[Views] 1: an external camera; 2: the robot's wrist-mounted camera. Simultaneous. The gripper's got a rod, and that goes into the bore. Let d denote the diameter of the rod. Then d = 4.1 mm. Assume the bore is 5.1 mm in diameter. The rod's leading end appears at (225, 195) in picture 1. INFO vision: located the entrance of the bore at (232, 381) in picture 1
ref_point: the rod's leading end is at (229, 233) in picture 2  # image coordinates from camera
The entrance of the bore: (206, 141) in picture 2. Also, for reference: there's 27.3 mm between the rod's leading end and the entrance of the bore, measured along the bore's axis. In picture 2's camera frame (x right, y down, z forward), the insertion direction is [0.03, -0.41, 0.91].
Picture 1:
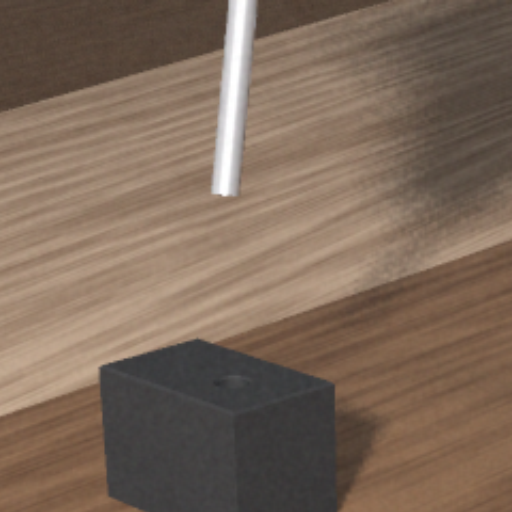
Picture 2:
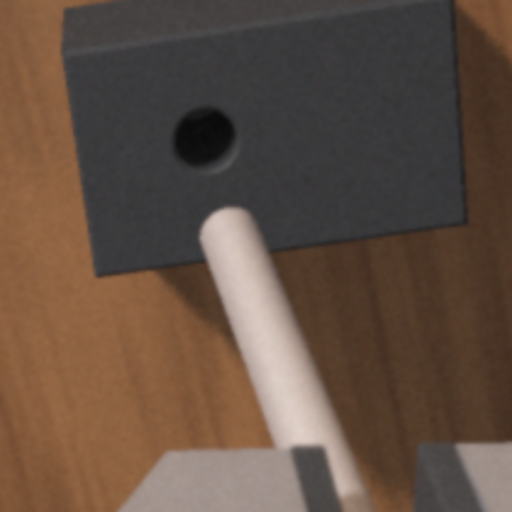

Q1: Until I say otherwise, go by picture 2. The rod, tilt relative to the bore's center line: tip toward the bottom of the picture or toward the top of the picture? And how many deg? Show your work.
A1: Tip at (229, 233)
20 mm back along its center line: (294, 400)
If it were straight, that would be at (253, 328)
The difference has a component of 76.5 px toward the bottom of the picture
At about 15.6 px/mm, that's 76.5 / 15.6 = 4.9 mm
Its tail end leans asin(4.9 / 20) = 14° that way, so its tip points toward the top of the picture
=> 14° up
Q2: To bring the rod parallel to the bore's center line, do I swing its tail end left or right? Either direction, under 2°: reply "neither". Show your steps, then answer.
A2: Tip at (229, 233)
20 mm back along its center line: (294, 400)
If it were straight, that would be at (253, 328)
The difference has a component of 46.4 px right
At about 16.62 px/mm, that's 46.4 / 16.62 = 2.8 mm
Its tail end leans asin(2.8 / 20) = 8° that way, so its tip points left
=> left
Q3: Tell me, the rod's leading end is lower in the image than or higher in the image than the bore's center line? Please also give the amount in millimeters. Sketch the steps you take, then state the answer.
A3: Tip at (229, 233), bore at (206, 141)
Gap along the axis ≈ 27.3 mm
Pushed straight in, it lands at (205, 141)
Its miss has a component of 0.0 px toward the top of the picture
Scale that way ≈ 11.9 px/mm
Offset = 0.0 / 11.9 = 0.0 mm
=> 0.0 mm
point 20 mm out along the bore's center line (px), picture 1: (227, 246)
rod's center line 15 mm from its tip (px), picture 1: (235, 84)
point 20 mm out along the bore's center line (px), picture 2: (222, 205)
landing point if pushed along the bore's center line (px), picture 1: (233, 381)
